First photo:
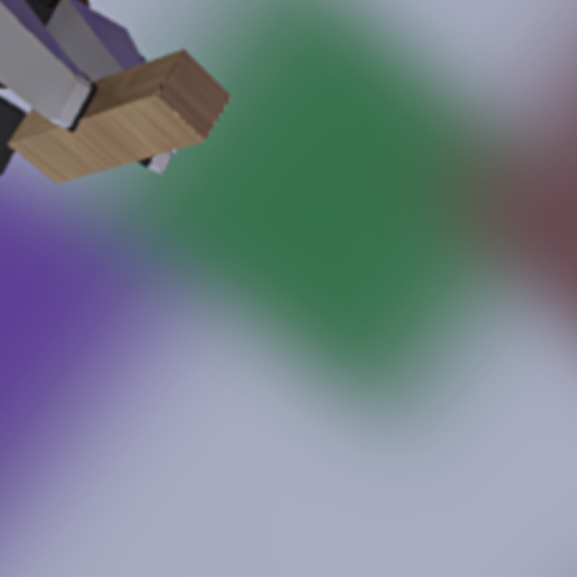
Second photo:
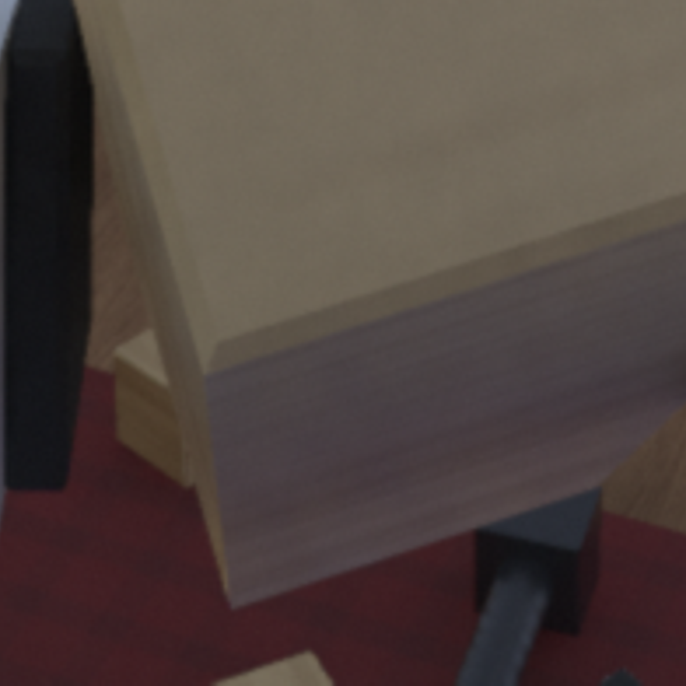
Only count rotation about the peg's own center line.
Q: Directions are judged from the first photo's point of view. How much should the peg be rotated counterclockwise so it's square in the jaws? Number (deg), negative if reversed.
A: 18

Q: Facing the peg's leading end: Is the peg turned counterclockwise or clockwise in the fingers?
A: Clockwise

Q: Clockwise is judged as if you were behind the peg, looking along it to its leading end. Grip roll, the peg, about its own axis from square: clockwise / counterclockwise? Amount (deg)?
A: 18° counterclockwise

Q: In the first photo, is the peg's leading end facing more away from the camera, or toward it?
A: Toward

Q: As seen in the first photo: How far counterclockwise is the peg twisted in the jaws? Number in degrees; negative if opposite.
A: -18
